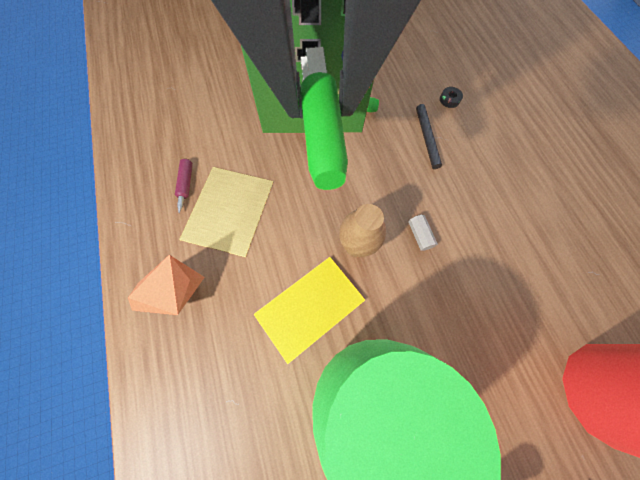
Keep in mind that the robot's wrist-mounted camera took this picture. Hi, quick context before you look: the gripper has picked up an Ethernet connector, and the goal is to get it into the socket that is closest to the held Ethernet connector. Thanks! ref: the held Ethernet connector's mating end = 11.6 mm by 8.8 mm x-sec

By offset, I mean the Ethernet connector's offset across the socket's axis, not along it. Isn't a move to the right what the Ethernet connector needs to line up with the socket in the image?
No
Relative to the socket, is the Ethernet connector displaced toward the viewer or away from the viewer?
Toward the viewer
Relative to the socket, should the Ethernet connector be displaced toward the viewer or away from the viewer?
Away from the viewer
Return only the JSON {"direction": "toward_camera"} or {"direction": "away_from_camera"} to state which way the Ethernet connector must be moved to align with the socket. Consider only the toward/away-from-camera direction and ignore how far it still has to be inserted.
{"direction": "away_from_camera"}
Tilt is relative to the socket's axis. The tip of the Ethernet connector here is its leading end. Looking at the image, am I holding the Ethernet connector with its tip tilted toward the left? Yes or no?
Yes
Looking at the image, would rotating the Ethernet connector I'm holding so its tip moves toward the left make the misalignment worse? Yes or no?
Yes
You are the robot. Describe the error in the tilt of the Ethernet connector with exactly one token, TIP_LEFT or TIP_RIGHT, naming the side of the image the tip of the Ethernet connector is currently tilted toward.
TIP_LEFT
